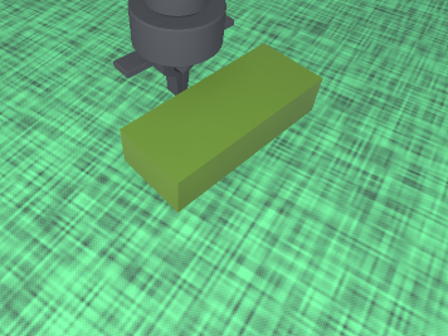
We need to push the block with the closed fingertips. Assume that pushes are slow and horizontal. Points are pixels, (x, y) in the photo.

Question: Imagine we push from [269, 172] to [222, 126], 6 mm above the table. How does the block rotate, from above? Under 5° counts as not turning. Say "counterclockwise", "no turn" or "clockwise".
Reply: no turn
